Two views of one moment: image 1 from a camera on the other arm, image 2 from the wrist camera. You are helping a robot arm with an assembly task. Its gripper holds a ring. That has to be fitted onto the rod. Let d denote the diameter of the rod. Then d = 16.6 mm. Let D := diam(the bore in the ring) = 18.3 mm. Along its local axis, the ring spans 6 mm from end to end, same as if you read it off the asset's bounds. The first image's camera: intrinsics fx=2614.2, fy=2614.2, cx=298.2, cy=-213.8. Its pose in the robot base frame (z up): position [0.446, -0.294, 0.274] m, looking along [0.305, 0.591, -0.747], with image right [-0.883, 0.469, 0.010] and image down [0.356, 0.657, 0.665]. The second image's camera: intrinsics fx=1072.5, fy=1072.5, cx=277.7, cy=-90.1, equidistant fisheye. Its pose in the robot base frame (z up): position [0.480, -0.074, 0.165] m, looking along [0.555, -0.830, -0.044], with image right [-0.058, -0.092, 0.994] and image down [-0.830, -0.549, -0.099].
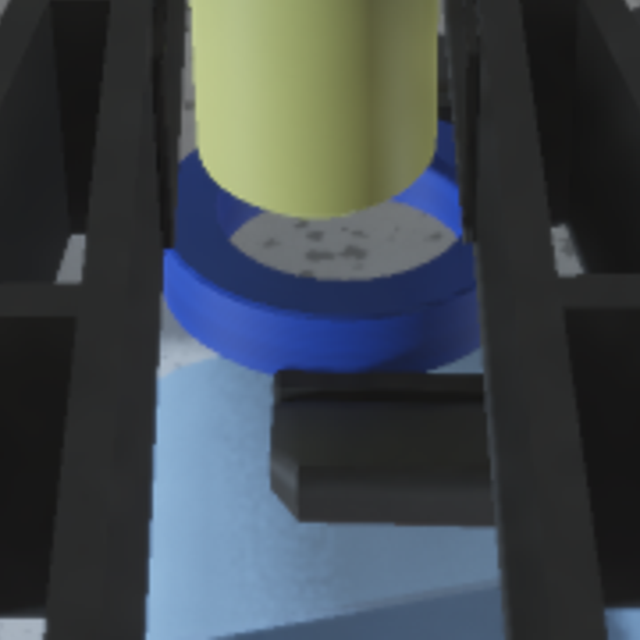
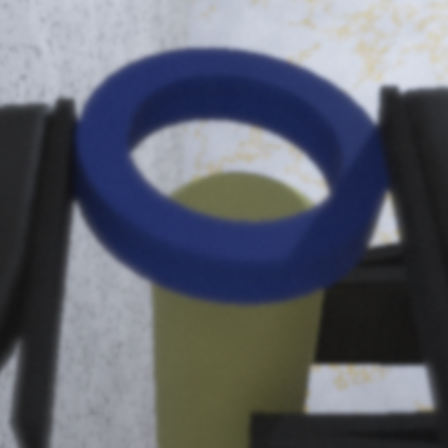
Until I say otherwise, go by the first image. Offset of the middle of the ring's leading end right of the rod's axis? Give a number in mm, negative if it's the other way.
1.8
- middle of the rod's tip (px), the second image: (240, 217)
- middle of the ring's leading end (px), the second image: (226, 189)
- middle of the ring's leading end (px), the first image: (343, 203)
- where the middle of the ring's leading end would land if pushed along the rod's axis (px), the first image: (342, 145)
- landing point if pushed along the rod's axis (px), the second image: (224, 231)
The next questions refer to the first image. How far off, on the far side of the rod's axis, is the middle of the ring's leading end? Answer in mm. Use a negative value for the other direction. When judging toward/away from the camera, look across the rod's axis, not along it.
1.4
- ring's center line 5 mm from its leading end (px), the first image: (343, 260)
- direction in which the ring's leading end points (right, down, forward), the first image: [-0.01, -0.90, -0.43]
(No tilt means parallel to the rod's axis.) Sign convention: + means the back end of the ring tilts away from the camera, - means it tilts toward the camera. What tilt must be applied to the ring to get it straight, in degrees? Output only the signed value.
+6
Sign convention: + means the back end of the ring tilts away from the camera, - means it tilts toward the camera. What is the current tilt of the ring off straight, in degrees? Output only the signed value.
-6
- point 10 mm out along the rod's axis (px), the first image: (319, 266)
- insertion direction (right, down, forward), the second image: [-0.06, 0.87, 0.49]
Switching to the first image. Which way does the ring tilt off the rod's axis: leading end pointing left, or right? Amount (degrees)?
0 degrees
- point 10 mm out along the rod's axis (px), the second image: (245, 136)
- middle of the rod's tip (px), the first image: (317, 158)
